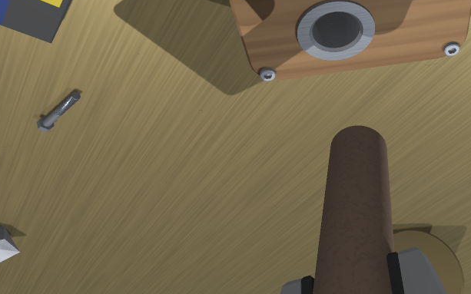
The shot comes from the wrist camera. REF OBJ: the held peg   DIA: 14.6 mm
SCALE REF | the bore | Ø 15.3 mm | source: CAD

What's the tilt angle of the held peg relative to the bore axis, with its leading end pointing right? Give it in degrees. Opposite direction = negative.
7

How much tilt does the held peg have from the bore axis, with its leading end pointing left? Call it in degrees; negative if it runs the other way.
-7

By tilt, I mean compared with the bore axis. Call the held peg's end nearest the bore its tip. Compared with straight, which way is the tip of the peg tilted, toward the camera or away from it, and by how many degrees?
Away from the camera, 23°

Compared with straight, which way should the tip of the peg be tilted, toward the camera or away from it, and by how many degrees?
Toward the camera, 23°

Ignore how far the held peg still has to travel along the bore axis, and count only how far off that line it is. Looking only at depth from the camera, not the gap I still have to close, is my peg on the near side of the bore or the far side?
It's on the far side.

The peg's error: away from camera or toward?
Away from the camera.
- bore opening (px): (336, 32)
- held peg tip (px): (358, 149)
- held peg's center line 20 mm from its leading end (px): (357, 202)
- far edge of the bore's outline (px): (339, 49)
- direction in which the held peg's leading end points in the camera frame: [0.09, -0.41, 0.91]
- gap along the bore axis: 42.3 mm
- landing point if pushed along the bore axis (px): (339, 39)
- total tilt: 23 degrees
